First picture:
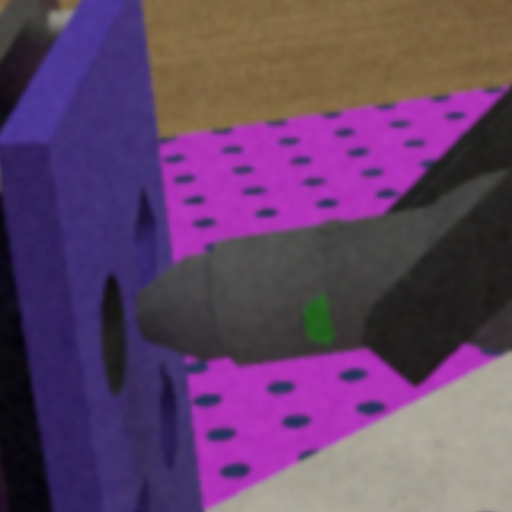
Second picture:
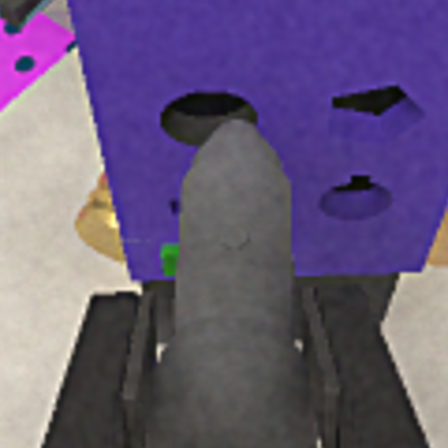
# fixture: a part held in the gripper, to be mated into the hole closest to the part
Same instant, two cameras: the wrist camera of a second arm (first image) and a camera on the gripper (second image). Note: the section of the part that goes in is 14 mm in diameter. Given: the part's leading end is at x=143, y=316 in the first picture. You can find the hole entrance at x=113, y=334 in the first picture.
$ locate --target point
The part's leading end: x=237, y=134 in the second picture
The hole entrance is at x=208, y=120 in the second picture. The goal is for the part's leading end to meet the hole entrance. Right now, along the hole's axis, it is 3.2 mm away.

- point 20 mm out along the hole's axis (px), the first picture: x=268, y=329
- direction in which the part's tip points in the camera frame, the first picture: [-0.97, 0.13, 0.21]
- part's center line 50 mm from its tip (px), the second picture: x=230, y=416
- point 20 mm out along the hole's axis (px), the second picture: x=211, y=226
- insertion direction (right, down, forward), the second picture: [-0.01, -0.91, 0.41]
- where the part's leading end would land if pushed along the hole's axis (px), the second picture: x=236, y=118
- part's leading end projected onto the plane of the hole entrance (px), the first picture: x=119, y=317
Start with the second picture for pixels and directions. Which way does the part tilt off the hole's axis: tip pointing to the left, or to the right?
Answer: right
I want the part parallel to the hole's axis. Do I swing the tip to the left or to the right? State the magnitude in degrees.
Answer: left, 3°
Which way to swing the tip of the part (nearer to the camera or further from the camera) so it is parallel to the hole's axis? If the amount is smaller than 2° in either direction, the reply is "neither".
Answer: nearer
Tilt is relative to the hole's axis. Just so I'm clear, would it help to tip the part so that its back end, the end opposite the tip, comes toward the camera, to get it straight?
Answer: No
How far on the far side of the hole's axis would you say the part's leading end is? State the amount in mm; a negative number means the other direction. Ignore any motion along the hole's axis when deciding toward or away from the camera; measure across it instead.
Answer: -0.3
